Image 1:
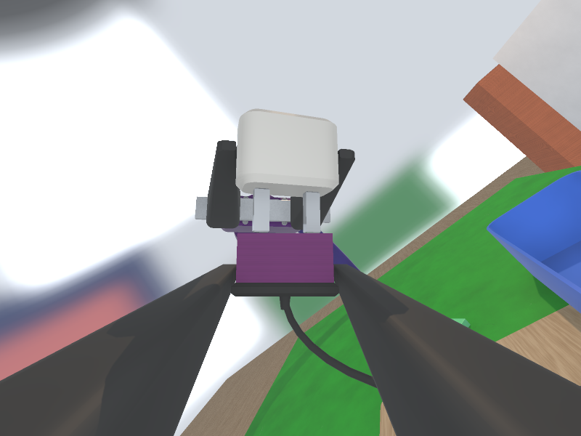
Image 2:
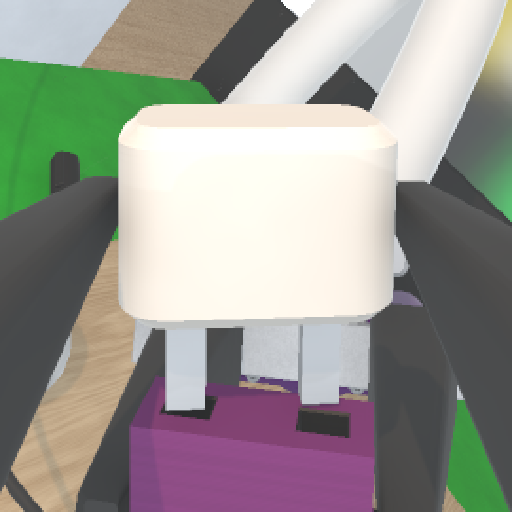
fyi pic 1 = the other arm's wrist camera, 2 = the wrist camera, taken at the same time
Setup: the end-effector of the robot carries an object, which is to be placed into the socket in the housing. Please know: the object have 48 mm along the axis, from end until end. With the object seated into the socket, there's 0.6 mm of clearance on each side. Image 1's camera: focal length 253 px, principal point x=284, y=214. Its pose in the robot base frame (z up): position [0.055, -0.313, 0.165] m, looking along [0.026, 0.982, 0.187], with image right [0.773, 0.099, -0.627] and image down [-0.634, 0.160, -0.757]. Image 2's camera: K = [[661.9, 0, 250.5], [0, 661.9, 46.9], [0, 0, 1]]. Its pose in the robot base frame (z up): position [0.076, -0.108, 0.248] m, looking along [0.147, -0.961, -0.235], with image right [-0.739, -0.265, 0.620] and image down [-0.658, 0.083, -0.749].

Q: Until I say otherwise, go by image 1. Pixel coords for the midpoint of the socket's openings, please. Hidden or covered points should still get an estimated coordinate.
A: x=284, y=234
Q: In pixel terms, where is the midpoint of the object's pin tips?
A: x=287, y=232
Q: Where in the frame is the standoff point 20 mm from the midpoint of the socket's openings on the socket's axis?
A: x=284, y=188
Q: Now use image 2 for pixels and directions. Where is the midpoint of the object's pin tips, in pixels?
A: x=252, y=401
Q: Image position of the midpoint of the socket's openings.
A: x=255, y=413
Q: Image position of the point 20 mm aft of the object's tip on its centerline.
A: x=254, y=285
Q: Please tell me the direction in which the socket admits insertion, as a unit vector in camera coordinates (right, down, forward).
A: [-0.02, 1.00, 0.09]
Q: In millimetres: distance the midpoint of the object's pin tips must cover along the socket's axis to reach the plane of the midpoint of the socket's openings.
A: 0.6 mm
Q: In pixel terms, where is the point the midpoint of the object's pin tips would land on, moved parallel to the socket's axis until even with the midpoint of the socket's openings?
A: x=252, y=404
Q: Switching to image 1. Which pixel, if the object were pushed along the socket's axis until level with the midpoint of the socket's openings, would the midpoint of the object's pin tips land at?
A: x=287, y=234
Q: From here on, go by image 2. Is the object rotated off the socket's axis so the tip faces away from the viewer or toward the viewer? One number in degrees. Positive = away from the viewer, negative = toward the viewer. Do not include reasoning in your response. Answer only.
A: 0
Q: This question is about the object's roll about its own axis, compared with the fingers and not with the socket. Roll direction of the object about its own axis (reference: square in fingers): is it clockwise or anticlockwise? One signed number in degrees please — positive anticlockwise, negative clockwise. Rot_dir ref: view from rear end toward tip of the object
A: 6
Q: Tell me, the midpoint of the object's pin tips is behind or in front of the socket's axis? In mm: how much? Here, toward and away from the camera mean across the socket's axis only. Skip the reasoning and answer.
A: 2.2 mm behind
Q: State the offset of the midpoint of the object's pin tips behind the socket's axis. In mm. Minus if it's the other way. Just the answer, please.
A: 2.2
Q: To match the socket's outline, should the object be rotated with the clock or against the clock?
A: with
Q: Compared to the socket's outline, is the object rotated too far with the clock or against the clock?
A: against
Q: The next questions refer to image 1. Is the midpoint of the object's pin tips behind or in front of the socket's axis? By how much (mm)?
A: 2.1 mm in front
